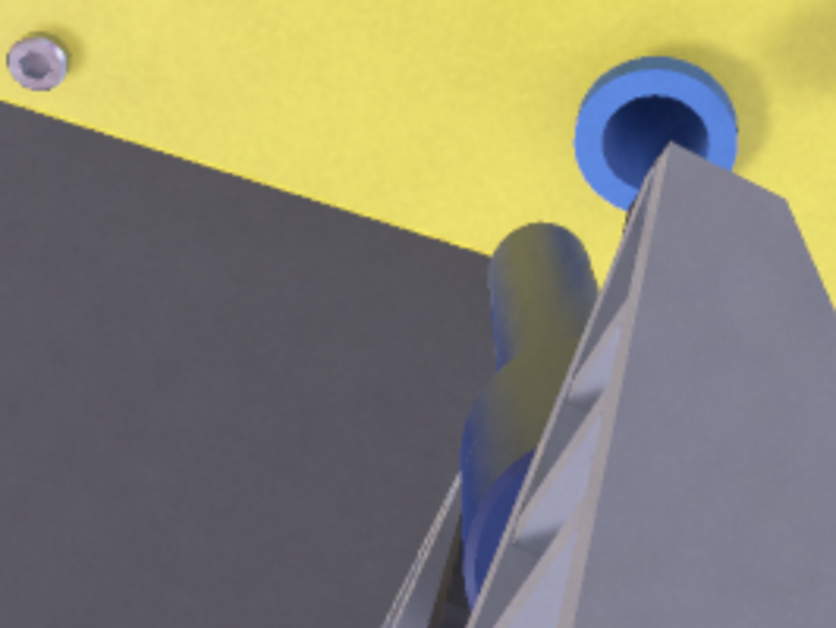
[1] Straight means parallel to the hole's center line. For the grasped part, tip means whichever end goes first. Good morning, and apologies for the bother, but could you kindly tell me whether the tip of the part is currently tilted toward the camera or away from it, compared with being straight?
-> Away
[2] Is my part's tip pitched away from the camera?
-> Yes.
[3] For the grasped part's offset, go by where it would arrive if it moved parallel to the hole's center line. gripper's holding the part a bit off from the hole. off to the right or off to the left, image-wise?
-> to the left
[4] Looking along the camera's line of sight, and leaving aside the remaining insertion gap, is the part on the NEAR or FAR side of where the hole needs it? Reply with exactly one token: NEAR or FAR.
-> FAR
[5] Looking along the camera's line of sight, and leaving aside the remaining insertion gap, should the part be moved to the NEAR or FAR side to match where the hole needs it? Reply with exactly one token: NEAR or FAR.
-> NEAR
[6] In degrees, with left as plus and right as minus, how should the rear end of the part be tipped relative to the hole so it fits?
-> +7°
